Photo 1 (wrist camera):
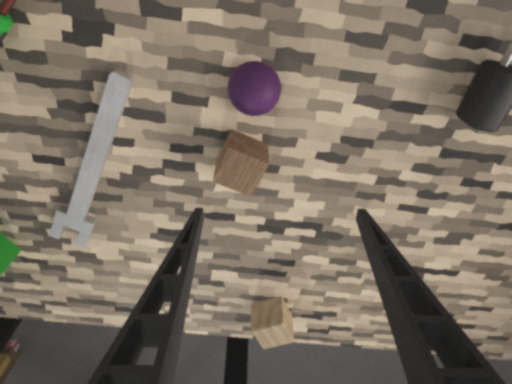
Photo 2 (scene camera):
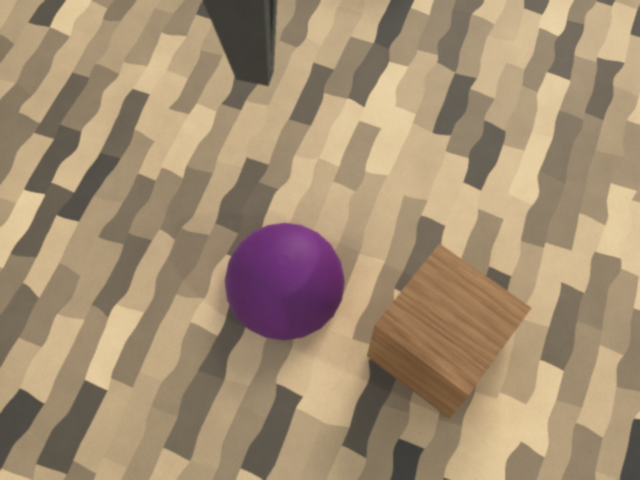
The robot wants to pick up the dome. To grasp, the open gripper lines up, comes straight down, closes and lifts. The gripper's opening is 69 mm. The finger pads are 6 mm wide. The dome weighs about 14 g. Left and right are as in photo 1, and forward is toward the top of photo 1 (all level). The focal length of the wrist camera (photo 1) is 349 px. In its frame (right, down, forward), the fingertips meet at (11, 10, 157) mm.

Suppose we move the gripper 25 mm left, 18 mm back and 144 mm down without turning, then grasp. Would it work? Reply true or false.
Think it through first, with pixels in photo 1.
Open fingertips: (198, 123) and (282, 123)
Their height above the table: 21 mm
Way in: clear.
Between the pads: nothing. They close 9 mm short of it.
Answer: false
